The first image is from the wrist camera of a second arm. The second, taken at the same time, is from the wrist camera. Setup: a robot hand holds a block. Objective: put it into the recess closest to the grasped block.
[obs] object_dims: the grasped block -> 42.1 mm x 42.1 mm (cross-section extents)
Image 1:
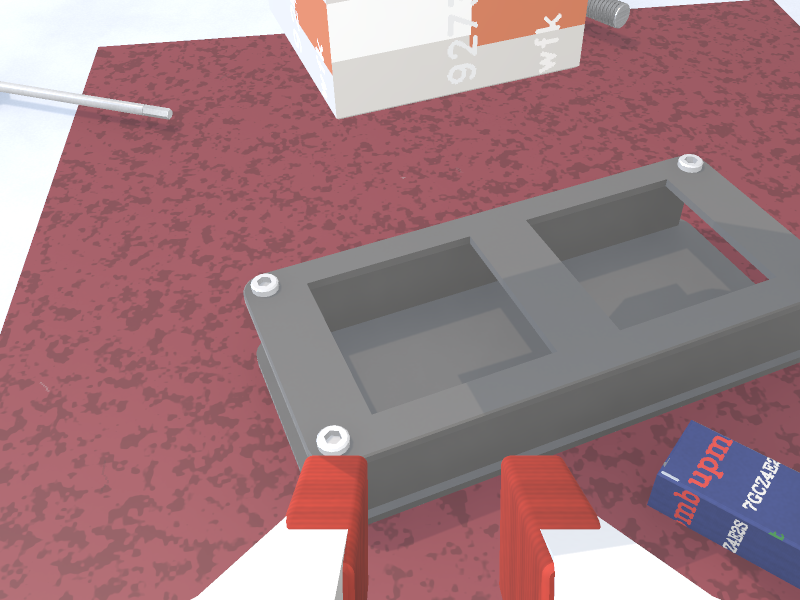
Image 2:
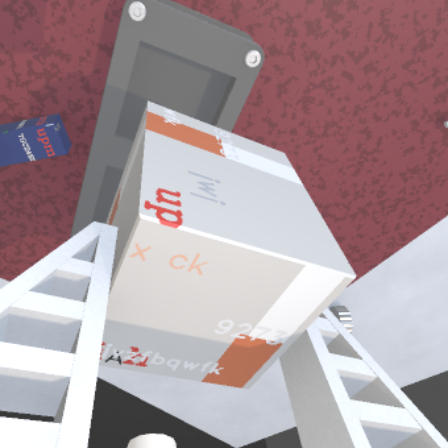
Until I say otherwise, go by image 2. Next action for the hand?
Move the block 3.5 mm to the left and 1.4 mm nearer to the camera. Then slide it straight in.
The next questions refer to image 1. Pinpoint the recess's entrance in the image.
(426, 315)
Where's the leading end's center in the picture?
(414, 37)
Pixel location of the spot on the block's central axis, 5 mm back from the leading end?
(414, 10)
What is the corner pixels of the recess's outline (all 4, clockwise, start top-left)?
(306, 283), (470, 236), (557, 351), (371, 414)
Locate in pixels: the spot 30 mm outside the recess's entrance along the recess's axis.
(425, 211)
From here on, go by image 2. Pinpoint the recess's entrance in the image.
(173, 108)
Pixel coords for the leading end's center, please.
(190, 188)
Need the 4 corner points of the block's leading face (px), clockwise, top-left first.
(149, 102), (281, 153), (221, 251), (108, 219)
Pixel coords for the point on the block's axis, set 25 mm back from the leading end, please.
(197, 240)
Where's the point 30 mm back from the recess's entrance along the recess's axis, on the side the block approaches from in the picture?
(175, 136)
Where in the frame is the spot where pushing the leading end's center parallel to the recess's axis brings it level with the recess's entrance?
(181, 110)
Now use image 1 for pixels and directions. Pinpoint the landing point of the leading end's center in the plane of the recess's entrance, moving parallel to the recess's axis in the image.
(418, 305)
